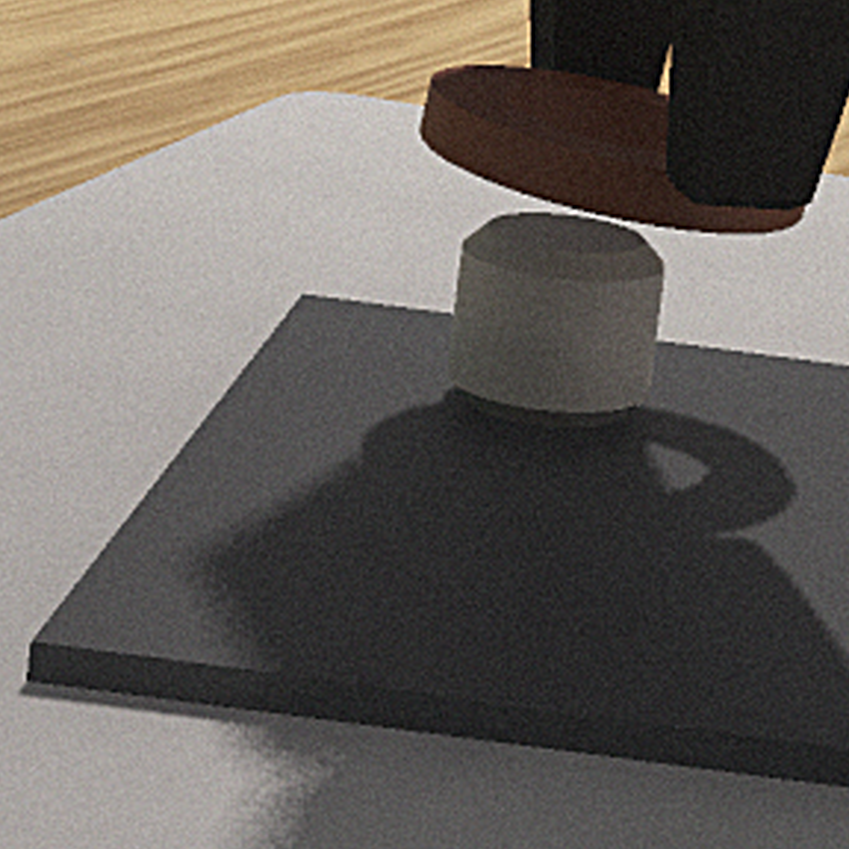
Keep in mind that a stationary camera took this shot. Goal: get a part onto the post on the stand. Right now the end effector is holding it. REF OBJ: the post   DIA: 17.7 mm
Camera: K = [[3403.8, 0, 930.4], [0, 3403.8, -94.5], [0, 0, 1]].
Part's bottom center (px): [611, 174]
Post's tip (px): [566, 232]
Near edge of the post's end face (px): [564, 250]
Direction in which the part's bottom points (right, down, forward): [-0.24, 0.96, 0.11]
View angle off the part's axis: 78°
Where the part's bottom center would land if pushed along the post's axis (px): [604, 234]
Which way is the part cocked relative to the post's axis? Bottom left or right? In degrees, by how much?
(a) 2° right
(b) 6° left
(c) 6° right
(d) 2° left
b
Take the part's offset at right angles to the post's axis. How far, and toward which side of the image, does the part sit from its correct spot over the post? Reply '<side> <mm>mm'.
right 3mm
